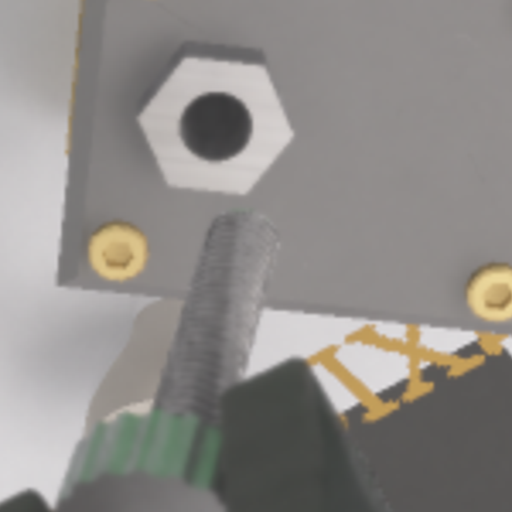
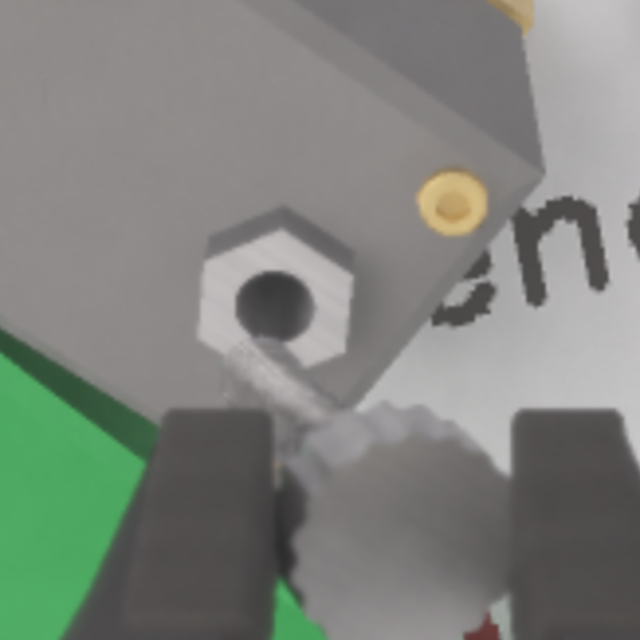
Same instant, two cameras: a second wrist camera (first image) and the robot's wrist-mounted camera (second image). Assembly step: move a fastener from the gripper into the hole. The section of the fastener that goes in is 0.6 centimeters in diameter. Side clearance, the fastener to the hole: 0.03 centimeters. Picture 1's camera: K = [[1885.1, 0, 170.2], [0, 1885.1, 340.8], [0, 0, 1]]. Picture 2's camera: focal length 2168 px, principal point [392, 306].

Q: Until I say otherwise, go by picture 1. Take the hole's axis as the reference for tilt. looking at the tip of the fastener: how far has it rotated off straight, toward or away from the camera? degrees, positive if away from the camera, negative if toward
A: -16°

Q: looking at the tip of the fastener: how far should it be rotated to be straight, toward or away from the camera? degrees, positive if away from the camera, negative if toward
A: +16°

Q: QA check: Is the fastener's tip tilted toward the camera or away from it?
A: The tip is tilted 16° toward the camera.

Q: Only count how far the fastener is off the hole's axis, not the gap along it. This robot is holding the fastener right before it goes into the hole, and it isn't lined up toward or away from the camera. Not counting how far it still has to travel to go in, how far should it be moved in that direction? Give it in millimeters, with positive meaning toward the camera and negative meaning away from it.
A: +3 mm

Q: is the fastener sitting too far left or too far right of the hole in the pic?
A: too far right

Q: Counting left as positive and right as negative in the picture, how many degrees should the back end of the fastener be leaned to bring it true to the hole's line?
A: -13°

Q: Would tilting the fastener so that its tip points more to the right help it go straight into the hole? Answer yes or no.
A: no
